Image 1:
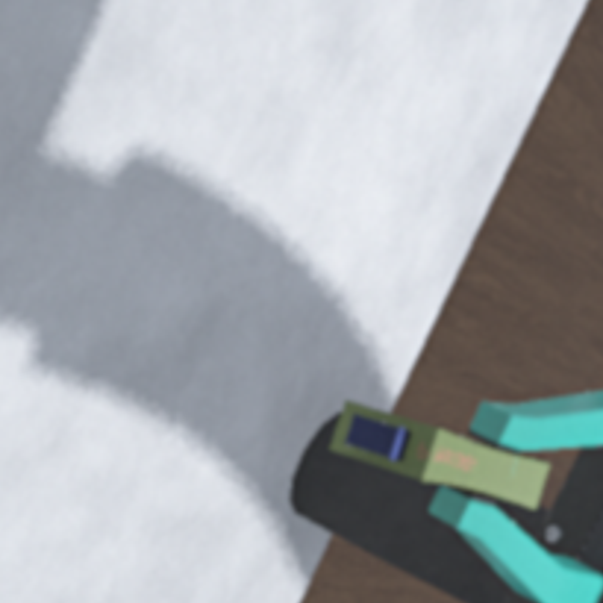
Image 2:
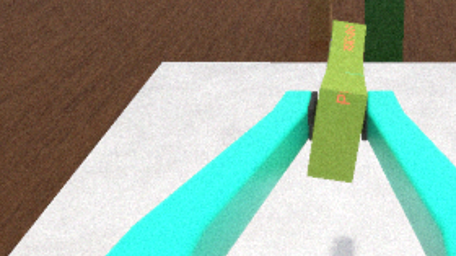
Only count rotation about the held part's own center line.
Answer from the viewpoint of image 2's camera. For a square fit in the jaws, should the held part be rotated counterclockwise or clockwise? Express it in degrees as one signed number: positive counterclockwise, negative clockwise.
+9

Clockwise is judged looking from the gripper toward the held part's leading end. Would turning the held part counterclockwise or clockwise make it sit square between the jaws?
counterclockwise

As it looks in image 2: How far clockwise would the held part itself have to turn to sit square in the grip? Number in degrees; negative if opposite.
-9
